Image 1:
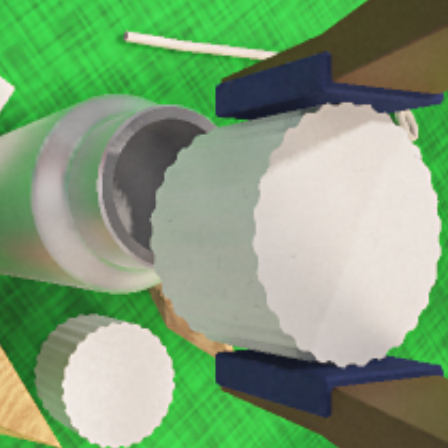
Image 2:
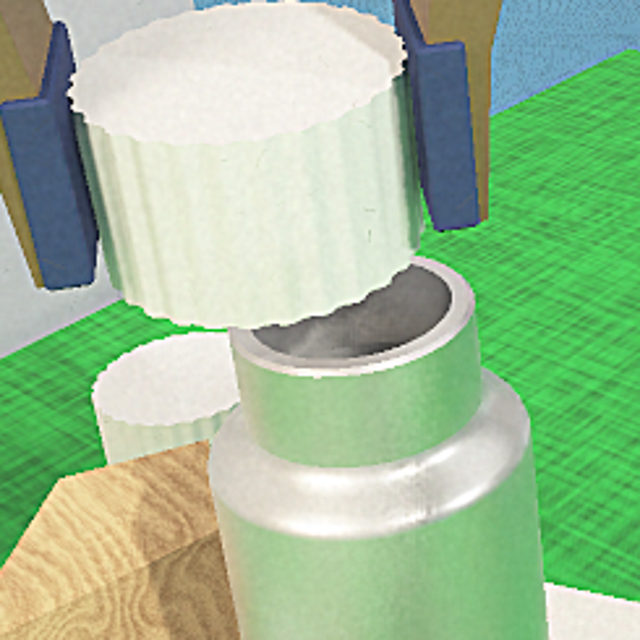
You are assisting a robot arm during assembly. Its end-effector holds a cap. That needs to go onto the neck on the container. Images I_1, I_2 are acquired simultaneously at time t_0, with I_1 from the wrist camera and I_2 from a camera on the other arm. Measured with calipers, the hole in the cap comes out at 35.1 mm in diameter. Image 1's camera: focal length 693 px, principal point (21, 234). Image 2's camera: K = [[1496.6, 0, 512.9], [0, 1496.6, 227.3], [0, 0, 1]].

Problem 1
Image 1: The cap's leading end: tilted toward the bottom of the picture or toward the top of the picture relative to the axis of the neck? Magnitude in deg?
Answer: 0.2 degrees down

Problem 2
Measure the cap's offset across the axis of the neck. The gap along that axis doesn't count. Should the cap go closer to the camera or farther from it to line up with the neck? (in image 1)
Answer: Closer

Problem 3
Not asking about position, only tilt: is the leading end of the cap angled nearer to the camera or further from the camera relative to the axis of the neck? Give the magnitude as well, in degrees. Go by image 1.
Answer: 5.2 degrees nearer

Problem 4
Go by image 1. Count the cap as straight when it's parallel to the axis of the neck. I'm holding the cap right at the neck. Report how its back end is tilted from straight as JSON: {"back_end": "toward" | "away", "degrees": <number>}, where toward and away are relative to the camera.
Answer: {"back_end": "away", "degrees": 5.2}

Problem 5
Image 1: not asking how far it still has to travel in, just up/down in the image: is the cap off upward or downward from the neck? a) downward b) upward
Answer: a

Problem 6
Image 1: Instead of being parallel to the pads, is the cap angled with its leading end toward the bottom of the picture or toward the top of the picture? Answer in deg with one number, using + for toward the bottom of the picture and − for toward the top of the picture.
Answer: 0.4
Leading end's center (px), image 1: (240, 235)
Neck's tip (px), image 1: (174, 187)
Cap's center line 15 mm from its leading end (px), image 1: (305, 234)
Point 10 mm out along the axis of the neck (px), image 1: (203, 184)
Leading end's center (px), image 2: (267, 239)
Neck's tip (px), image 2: (351, 306)
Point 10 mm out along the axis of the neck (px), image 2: (341, 241)
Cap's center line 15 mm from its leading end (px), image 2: (250, 135)
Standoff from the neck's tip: 14.4 mm
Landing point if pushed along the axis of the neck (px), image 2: (283, 335)
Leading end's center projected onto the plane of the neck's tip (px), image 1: (195, 235)

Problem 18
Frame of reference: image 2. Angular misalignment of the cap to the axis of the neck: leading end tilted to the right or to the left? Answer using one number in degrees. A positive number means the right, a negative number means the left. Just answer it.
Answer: -0.5

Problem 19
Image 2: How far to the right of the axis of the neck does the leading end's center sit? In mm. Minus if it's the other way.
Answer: -9.6

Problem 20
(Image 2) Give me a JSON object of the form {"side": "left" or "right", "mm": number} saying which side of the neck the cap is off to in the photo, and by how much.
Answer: {"side": "left", "mm": 9.6}
